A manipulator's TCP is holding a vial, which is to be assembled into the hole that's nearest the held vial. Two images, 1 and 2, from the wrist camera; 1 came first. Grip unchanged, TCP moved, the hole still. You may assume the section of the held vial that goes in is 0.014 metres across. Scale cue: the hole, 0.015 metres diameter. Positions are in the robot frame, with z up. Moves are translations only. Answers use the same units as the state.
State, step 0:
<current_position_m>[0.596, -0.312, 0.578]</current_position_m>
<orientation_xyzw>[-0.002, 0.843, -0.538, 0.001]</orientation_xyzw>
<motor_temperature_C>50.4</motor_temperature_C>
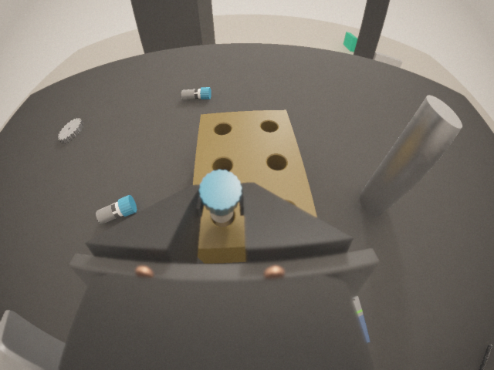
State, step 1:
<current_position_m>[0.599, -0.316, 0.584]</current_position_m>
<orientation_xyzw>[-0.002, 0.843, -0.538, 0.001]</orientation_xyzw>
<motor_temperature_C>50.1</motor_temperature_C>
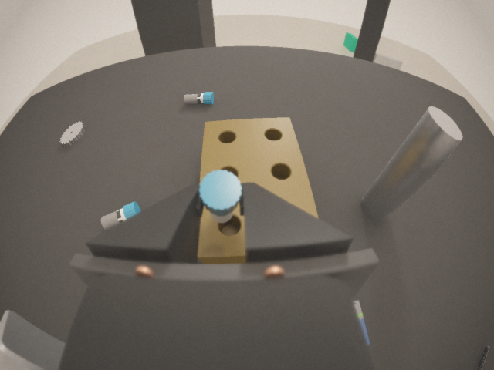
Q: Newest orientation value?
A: [-0.002, 0.843, -0.538, 0.001]
